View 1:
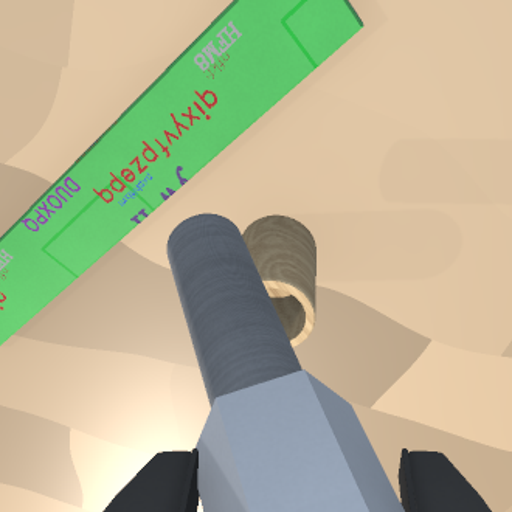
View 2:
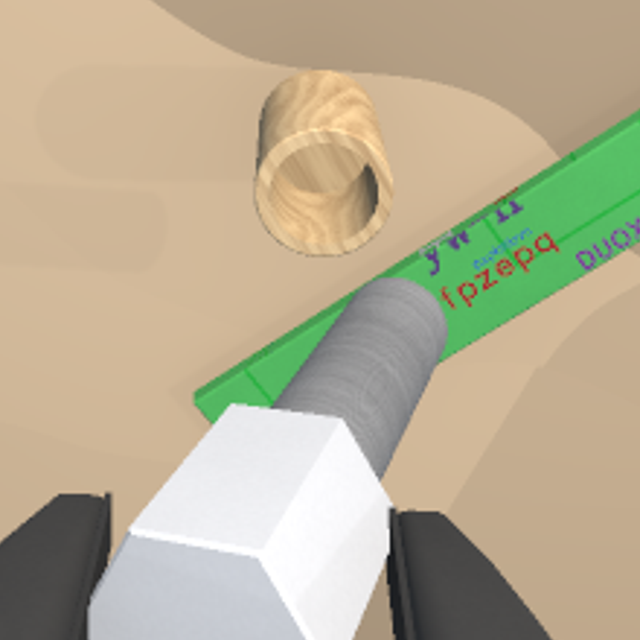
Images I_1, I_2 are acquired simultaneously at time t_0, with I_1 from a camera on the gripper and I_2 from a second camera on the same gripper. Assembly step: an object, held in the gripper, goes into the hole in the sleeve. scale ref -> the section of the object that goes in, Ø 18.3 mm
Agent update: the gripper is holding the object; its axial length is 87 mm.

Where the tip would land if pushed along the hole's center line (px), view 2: [394, 317]
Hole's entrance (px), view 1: [270, 317]
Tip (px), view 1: [205, 247]
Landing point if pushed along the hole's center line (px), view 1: [207, 241]
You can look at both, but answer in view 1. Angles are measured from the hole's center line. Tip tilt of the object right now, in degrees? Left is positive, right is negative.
+20°
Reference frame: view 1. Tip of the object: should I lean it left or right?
Right.
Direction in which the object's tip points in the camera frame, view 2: [0.34, -0.22, 0.92]
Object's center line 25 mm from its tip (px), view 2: [358, 388]
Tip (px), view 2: [396, 326]
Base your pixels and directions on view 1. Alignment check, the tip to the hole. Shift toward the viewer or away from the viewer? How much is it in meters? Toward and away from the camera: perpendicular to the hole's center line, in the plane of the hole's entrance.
Away, 0.019 m
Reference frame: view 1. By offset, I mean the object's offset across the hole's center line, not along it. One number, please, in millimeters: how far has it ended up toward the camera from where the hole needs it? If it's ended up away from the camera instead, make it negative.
+19 mm
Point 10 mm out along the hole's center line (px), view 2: [325, 218]
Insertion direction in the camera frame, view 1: [0.00, -0.67, 0.75]
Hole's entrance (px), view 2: [323, 194]
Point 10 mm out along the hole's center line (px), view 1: [268, 340]
